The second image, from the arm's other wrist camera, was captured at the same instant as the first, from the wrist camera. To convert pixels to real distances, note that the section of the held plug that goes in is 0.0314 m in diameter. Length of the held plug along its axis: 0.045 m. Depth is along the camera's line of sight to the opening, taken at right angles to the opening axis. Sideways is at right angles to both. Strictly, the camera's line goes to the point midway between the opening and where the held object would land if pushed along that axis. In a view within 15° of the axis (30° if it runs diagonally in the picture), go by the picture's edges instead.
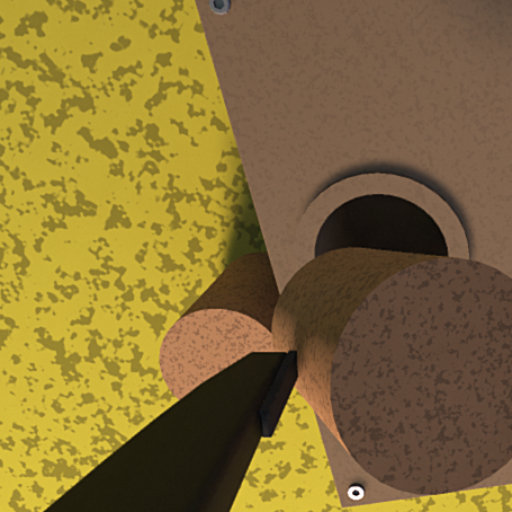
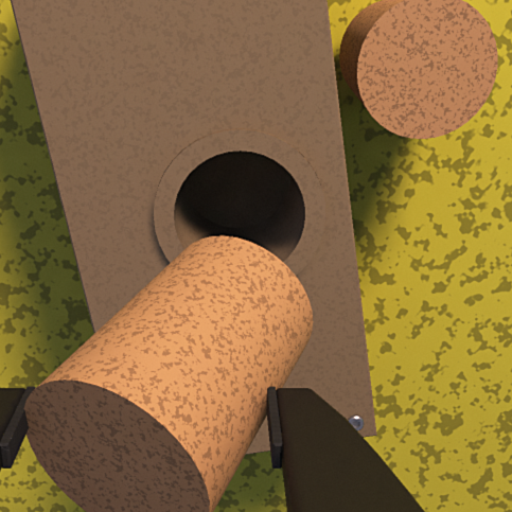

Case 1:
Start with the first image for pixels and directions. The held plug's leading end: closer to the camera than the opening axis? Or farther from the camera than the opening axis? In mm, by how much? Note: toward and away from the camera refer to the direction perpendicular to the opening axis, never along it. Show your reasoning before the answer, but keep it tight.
The first image: leading end at [352, 327], opening at [381, 258]
The second image: leading end at [240, 303], opening at [239, 216]
Let g be the gap along the axis, d the offset away from the first image's camera, and s the offset to the right in the first image
s ≈ -1.0 mm
In the first image it looks 13.9 mm out along the axis: 0.39 g + 0.92 d + 0.01 s = 13.9
In the second image it looks 16.6 mm out along the axis: 0.27 g - 0.87 d - 0.41 s = 16.6
Solving: g = 45.9 mm, d = -4.4 mm
Answer: 4.4 mm closer
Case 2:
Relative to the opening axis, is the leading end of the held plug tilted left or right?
Left
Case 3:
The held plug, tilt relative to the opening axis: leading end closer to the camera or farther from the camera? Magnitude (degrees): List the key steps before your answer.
Leading end at [352, 327]
30 mm back along its center line: [409, 357]
If it were straight, that would be at [320, 414]
The difference has a component of 67.2 px closer to the camera
At about 5.67 px/mm, that's 67.2 / 5.67 = 11.9 mm
Its back end leans asin(11.9 / 30) = 23° that way, so its leading end points farther from the camera
Answer: 23° farther
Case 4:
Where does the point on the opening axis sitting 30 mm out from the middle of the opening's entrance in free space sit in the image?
[363, 312]
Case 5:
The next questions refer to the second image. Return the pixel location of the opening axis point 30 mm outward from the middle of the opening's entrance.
[242, 255]
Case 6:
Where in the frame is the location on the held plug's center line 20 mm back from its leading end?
[190, 367]
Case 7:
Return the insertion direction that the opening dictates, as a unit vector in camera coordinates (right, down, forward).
[0.00, -0.37, 0.93]
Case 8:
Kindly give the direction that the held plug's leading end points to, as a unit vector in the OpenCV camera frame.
[0.45, -0.55, 0.70]
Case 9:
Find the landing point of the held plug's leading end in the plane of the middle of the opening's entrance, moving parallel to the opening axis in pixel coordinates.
[236, 233]
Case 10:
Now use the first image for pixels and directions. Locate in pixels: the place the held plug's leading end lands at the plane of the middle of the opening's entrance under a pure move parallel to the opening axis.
[383, 240]
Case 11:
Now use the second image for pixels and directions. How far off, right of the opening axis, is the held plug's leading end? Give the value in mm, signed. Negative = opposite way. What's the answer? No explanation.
-0.9
